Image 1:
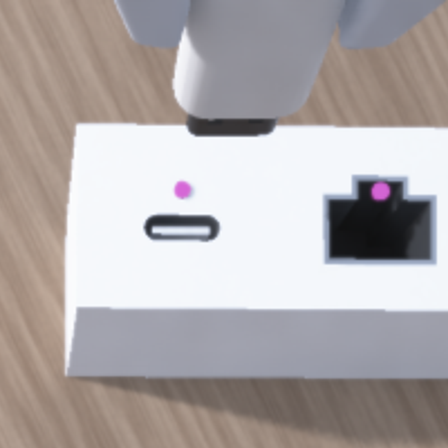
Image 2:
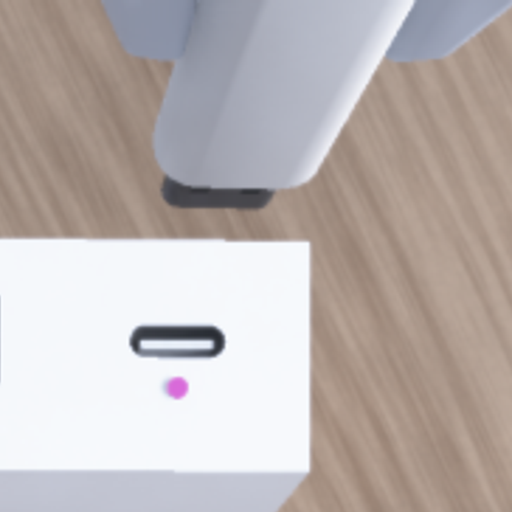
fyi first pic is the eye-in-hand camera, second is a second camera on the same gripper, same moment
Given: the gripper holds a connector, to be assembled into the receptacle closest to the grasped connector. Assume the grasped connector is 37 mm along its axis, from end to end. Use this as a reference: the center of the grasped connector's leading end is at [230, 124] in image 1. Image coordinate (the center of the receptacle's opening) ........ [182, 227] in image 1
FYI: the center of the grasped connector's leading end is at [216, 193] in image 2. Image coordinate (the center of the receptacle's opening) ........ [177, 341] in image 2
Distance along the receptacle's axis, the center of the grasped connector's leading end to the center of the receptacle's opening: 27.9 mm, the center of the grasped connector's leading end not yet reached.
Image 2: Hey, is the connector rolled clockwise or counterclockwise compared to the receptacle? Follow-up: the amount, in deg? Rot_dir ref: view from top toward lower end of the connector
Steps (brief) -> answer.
Across its lower end, its midline runs from [161, 191] to [271, 194]
Matched to the receptacle, that would run from [161, 191] to [271, 194]
So it's rolled about 0°
Answer: 0 deg
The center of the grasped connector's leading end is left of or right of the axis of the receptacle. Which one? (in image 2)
left
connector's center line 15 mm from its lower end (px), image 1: [255, 35]
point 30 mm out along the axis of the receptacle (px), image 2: [231, 196]
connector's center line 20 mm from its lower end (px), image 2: [282, 44]
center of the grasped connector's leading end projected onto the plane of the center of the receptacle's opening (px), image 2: [169, 328]
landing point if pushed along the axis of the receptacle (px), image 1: [188, 238]
